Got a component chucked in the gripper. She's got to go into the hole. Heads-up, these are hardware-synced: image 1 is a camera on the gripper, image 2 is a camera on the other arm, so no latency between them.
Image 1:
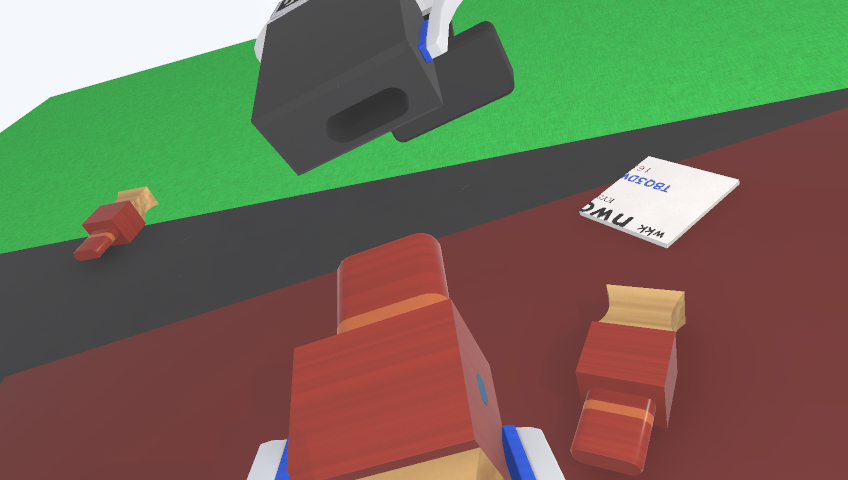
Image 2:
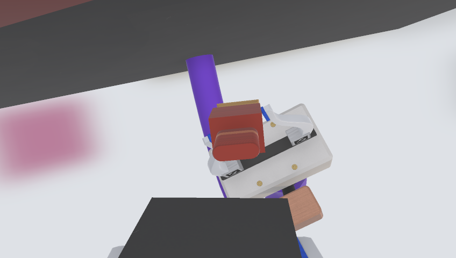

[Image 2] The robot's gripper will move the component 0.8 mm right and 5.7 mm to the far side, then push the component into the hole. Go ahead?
Not yet. Roll the component 5° counterclockwise, as seen from its back end. Then make that move, and guide it straight in.

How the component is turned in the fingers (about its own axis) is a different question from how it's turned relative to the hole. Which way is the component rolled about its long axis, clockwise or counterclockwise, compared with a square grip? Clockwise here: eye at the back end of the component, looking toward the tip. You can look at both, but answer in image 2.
Counterclockwise

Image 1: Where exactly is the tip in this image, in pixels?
(388, 256)

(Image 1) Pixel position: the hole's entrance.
(366, 116)

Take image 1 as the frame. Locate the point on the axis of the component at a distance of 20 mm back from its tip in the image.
(394, 336)

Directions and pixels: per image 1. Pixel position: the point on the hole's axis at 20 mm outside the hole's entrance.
(370, 166)

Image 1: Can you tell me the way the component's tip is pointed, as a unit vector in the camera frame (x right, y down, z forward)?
[-0.09, -0.72, 0.69]

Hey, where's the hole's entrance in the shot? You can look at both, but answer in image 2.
(232, 216)

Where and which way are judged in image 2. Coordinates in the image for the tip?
(235, 152)

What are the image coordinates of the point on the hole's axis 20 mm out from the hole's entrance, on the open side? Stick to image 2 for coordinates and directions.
(234, 188)

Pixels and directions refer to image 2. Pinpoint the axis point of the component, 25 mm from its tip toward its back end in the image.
(237, 135)

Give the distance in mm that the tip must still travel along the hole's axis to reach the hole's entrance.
43.5 mm

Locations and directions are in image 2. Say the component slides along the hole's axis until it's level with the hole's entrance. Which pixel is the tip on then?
(231, 201)

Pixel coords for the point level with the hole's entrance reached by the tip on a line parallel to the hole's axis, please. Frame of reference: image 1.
(377, 132)

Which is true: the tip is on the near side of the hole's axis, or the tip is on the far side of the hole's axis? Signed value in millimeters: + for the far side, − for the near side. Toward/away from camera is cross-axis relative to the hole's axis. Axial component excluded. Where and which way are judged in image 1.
5.2

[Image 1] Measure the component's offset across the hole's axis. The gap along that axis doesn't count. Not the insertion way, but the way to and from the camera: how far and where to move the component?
5.2 mm closer to the camera
